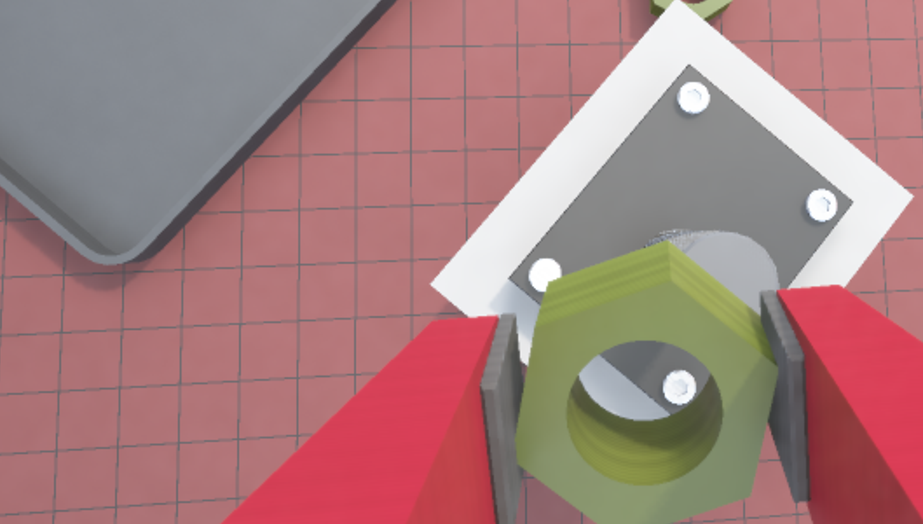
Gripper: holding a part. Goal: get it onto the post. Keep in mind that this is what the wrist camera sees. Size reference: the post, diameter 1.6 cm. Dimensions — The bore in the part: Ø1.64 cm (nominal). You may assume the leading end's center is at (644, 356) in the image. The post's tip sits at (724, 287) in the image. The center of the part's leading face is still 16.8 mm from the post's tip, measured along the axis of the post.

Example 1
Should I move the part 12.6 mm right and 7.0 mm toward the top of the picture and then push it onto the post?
Not yet. Swing the part's back end 4.2° right and 17.3° toward the top of the picture, pivoting on its leading end. Then make that move, and guide it straight on.
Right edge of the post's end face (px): (775, 286)
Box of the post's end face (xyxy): [673, 235, 775, 340]
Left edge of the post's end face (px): (673, 287)
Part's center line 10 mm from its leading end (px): (644, 397)
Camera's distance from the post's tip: 12.8 cm
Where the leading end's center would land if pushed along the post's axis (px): (634, 339)
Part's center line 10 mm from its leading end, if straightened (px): (652, 369)
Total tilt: 17.8°
